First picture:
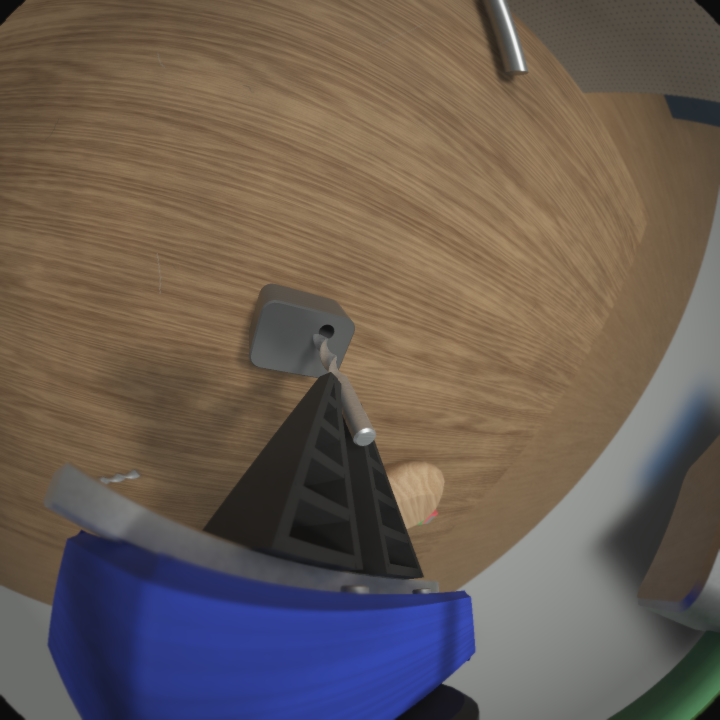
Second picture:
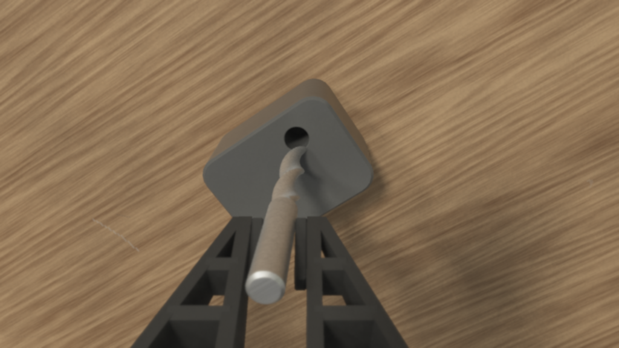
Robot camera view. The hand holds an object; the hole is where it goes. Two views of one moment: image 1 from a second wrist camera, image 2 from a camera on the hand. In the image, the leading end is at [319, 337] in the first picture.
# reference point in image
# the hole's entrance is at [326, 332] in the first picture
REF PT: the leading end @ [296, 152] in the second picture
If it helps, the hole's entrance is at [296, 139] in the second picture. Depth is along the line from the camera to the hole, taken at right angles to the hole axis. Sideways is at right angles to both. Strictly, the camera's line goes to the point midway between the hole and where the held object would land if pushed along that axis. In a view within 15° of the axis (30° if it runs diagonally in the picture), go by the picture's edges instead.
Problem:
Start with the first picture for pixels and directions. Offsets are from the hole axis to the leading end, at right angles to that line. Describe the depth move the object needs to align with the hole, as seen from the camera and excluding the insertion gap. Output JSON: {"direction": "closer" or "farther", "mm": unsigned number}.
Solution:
{"direction": "closer", "mm": 1}

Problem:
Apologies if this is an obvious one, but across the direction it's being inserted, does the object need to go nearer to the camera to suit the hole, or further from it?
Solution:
nearer

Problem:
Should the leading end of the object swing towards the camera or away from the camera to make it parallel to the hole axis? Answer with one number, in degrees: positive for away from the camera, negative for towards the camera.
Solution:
-1.6

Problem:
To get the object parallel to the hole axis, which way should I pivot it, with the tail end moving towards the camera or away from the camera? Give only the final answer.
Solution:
Away

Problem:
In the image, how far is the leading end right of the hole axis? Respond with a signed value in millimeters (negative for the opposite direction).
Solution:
-4

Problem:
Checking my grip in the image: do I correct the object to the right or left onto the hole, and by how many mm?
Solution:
Right, 4 mm

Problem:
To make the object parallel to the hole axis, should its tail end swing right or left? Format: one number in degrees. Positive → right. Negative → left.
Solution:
0.6
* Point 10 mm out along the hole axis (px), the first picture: [331, 341]
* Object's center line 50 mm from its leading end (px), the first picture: [348, 401]
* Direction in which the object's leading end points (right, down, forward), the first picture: [-0.30, -0.48, 0.82]
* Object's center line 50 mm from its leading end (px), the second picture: [277, 236]
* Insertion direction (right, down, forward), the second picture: [0.02, -0.37, 0.93]
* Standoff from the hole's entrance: 0 mm
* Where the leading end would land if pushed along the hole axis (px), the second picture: [296, 152]
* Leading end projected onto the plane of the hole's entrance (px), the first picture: [319, 337]
